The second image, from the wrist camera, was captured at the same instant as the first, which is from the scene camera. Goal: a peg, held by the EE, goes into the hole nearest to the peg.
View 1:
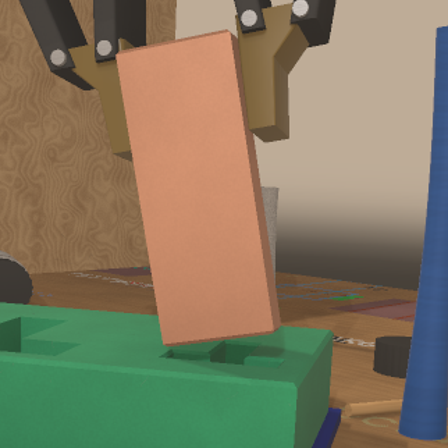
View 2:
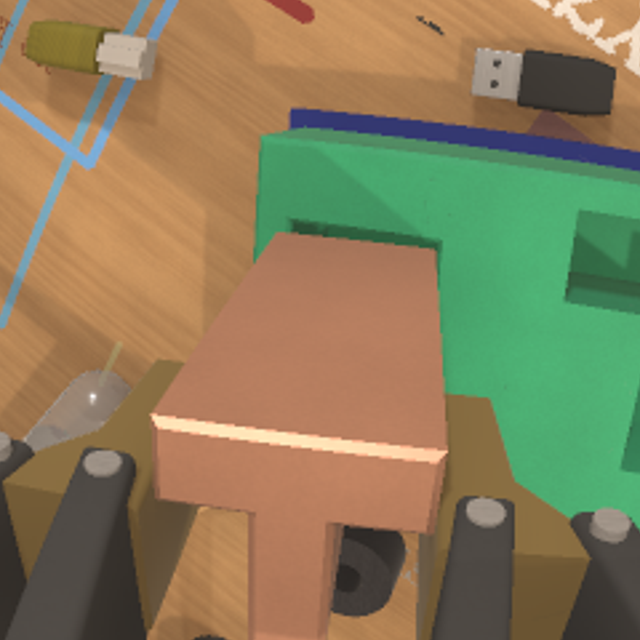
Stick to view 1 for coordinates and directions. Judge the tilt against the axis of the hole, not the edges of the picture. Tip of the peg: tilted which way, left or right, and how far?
11° to the right
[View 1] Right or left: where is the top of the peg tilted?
left
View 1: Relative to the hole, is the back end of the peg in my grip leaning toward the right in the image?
No
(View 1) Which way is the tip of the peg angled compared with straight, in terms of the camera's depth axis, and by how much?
Toward the camera, 4°
